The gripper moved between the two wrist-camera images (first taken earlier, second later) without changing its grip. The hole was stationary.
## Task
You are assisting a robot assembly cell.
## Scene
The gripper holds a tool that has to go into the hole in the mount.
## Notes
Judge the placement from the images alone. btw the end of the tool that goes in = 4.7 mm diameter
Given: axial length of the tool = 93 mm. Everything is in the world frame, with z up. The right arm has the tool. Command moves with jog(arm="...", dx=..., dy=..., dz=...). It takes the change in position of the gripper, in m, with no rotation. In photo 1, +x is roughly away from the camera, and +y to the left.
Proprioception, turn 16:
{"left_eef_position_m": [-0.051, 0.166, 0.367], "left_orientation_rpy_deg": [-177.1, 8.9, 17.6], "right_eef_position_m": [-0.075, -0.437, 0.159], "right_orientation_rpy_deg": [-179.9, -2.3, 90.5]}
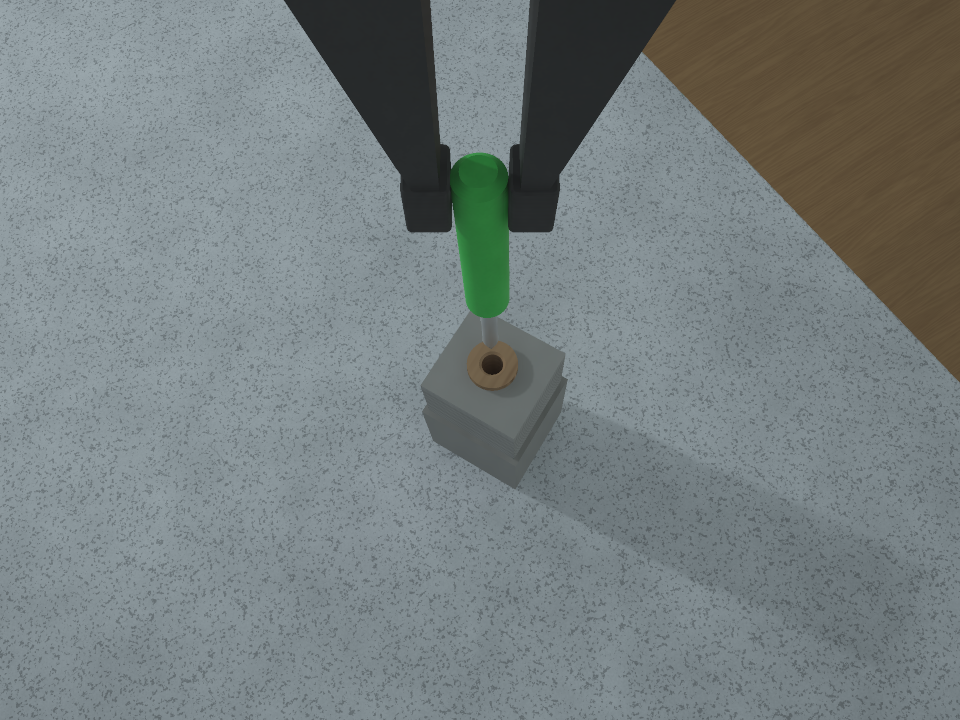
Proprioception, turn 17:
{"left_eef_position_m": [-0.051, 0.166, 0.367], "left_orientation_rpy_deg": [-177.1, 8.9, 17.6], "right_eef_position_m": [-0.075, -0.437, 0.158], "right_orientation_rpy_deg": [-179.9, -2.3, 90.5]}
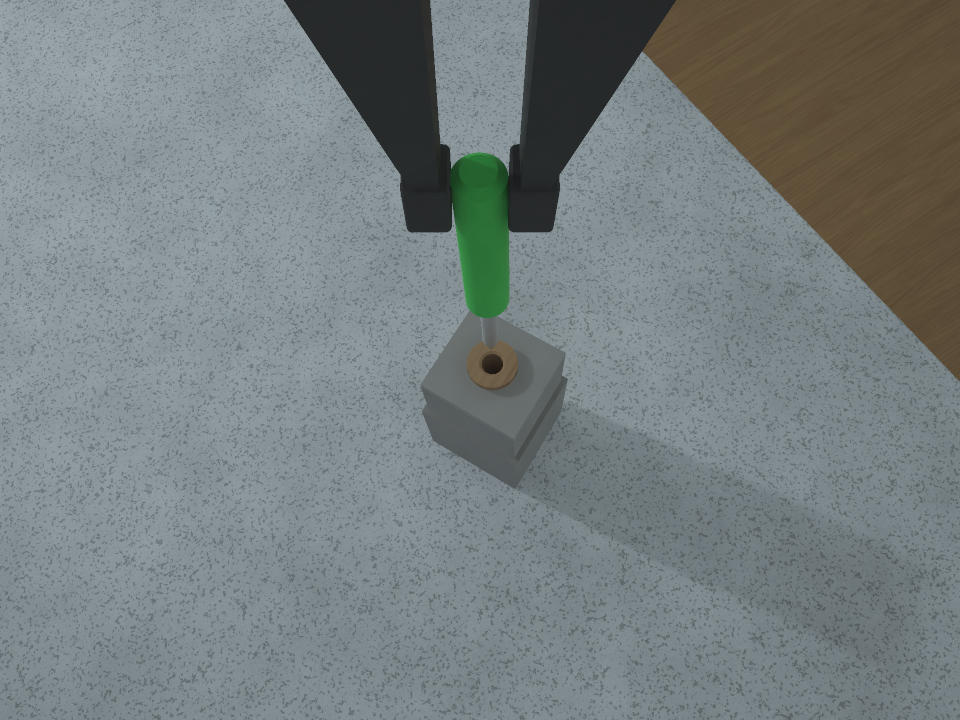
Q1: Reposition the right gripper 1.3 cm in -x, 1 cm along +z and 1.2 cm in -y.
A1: jog(arm="right", dx=-0.013, dy=-0.012, dz=0.010)

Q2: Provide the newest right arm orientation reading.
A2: [-179.9, -2.3, 90.5]
